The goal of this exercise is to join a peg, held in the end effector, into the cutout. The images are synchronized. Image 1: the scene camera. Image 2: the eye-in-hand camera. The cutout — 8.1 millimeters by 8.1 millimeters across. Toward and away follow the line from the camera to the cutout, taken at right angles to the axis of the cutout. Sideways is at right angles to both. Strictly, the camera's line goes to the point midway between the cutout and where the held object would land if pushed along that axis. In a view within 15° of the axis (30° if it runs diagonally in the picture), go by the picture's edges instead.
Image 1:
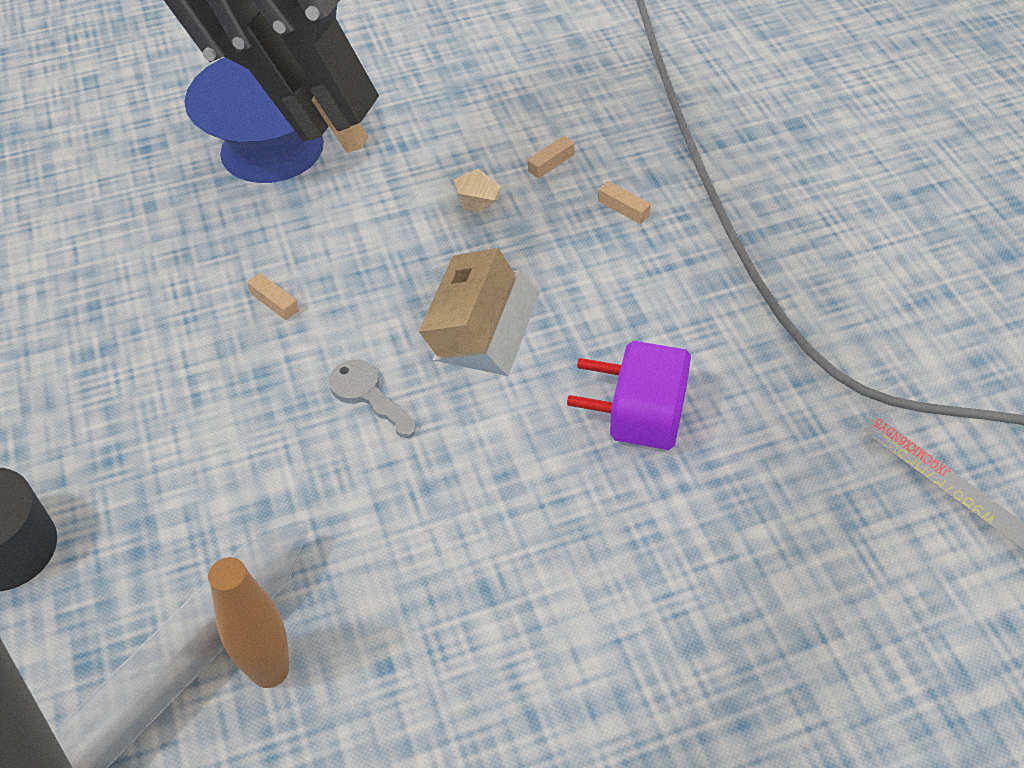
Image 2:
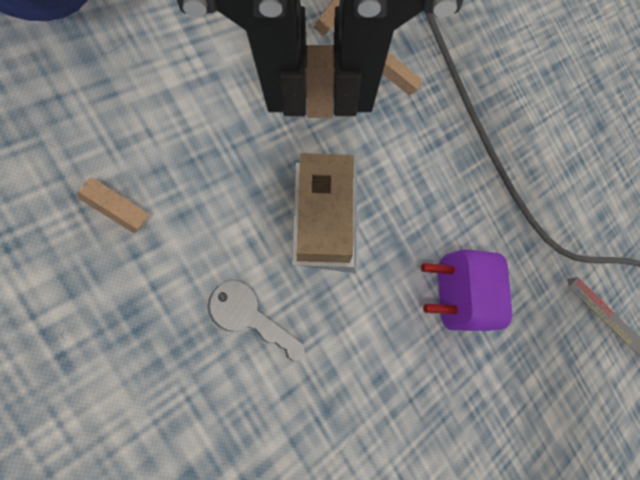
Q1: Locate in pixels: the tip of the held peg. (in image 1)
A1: x=358, y=145

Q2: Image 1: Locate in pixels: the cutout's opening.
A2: x=461, y=275

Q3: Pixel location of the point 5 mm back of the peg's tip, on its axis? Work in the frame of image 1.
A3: x=351, y=134

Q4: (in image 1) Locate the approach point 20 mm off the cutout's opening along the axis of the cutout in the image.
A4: x=437, y=240

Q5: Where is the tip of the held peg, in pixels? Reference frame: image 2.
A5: x=320, y=108

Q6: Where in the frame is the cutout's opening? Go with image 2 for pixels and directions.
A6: x=321, y=184

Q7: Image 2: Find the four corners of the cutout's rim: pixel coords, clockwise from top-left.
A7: x=311, y=174, x=330, y=175, x=330, y=193, x=311, y=192

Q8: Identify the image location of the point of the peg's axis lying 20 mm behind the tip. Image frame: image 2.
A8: x=320, y=66

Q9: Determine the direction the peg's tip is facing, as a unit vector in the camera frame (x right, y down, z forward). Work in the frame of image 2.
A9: [0.00, 0.33, 0.94]

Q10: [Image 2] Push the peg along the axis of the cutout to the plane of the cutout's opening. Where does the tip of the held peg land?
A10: x=313, y=190

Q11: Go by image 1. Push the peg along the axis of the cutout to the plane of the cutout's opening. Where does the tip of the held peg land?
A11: x=452, y=281

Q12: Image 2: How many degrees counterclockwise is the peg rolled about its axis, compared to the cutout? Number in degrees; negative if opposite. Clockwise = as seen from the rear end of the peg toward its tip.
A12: 1

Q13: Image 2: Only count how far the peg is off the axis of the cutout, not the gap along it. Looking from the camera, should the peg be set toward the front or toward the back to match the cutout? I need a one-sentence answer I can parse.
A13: It should be set toward the back.

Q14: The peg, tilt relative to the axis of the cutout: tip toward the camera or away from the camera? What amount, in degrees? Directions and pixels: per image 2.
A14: toward, 5°

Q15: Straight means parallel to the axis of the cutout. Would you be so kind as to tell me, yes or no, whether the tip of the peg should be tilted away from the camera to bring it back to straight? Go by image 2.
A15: Yes
